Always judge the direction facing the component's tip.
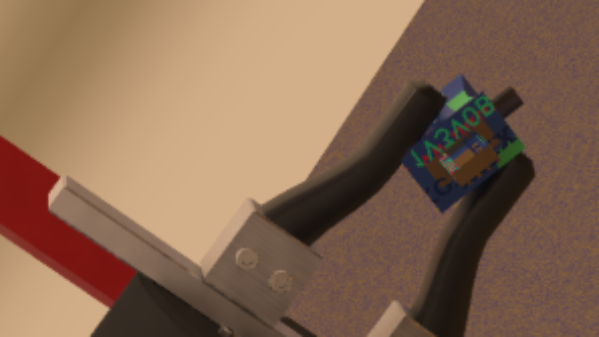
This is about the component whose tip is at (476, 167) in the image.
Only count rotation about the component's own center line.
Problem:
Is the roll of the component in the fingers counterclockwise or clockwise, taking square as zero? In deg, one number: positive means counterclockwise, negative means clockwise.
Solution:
-16
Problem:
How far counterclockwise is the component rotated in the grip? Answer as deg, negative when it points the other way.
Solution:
-16
